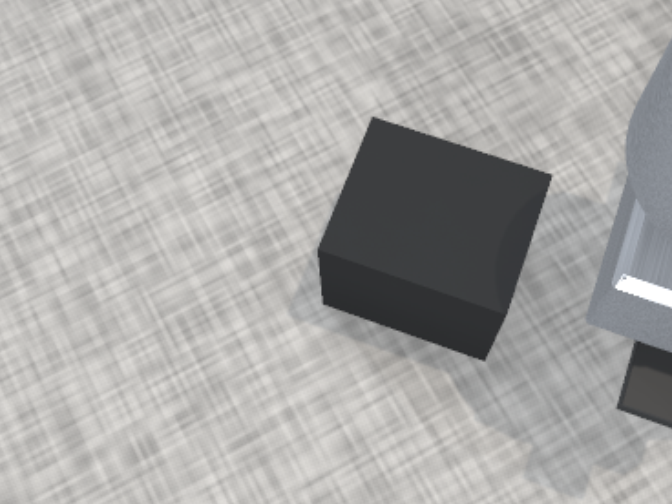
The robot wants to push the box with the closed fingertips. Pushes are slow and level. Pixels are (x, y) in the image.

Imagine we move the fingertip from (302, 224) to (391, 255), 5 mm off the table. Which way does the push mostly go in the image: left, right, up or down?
right

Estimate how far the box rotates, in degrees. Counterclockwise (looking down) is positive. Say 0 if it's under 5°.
0
